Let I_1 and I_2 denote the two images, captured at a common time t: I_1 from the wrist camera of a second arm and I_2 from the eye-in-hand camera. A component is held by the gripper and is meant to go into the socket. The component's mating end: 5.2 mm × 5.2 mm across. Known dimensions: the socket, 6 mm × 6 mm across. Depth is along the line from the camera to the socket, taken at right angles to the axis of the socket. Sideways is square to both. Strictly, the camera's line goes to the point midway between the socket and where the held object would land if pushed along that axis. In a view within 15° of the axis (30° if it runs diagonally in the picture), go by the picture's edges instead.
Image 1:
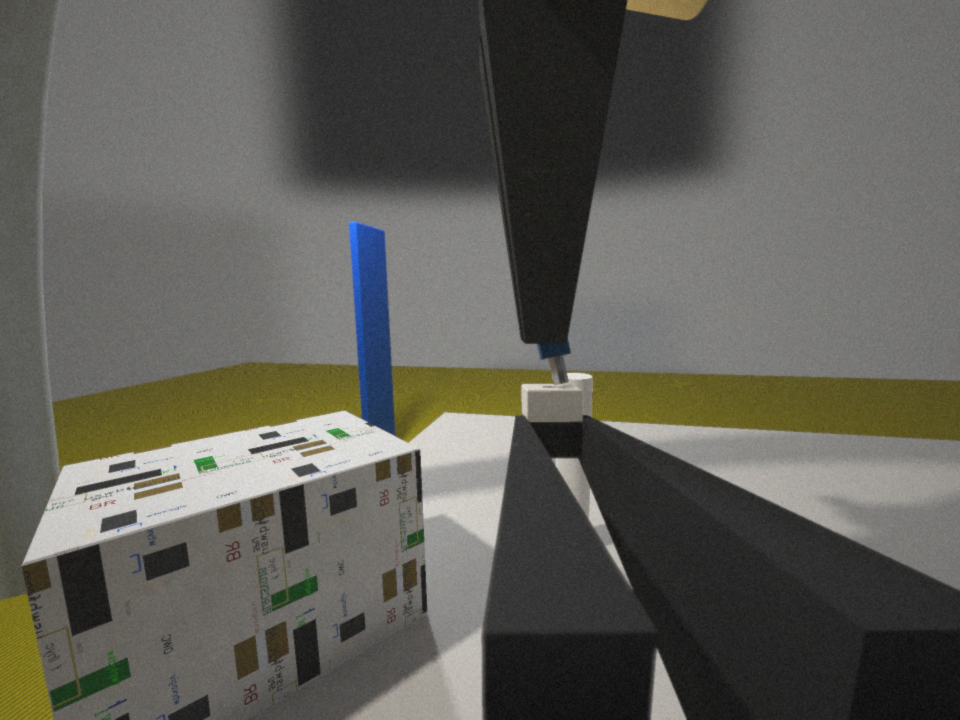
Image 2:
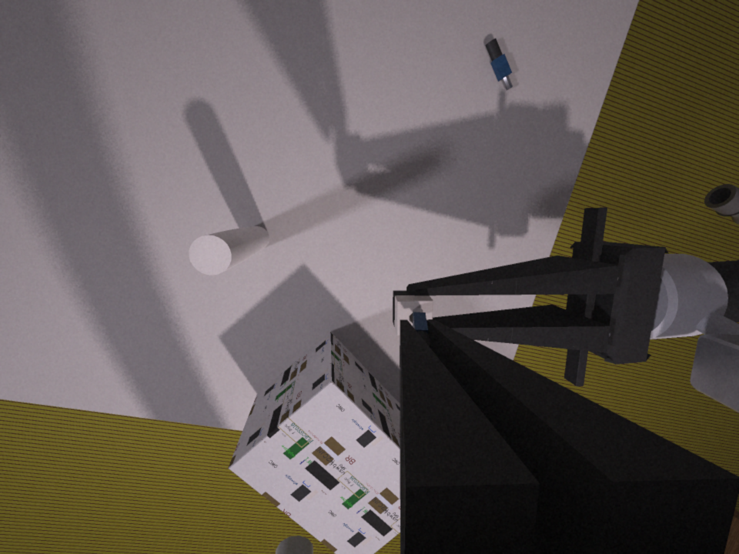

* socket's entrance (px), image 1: [550, 386]
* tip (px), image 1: [561, 383]
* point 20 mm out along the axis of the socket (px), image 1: [550, 331]
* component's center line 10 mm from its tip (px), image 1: [555, 356]
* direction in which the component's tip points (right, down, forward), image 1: [0.20, 0.98, -0.06]
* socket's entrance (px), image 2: [414, 318]
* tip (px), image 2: [417, 311]
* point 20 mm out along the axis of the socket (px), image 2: [421, 331]
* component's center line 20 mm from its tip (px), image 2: [419, 332]
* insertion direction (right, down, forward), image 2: [-0.02, -0.19, 0.98]
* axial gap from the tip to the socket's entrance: 1.2 mm
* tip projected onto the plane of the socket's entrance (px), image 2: [417, 311]
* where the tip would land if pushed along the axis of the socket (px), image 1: [561, 387]

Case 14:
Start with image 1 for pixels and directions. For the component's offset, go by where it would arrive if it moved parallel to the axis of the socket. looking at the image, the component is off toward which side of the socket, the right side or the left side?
the right side

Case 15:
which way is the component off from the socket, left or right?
right

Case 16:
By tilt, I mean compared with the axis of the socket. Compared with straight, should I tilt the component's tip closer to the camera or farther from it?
Farther from the camera.

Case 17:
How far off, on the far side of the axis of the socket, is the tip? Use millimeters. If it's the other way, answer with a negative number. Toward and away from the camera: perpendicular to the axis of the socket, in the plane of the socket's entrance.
-0.5

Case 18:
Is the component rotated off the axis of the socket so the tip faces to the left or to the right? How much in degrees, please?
right, 12°

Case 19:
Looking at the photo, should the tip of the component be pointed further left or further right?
It should be pointed further left.

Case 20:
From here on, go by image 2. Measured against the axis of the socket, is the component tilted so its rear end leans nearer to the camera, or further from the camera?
further

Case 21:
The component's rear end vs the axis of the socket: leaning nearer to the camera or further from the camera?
further

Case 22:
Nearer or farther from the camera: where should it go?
farther

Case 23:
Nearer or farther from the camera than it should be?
nearer
